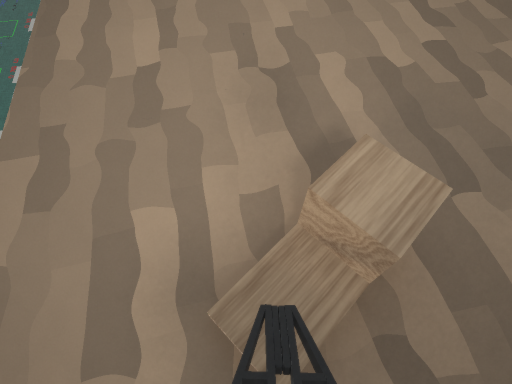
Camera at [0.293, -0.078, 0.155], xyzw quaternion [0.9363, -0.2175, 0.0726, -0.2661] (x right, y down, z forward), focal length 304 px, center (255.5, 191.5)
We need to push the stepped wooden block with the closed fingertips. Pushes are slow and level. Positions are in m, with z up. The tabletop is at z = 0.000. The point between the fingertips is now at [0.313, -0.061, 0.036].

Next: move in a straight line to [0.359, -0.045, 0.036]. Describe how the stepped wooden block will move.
It slides along with almost no turn.

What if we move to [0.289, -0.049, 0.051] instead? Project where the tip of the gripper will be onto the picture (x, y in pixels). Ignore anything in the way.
[198, 297]

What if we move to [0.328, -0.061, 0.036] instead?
[310, 291]
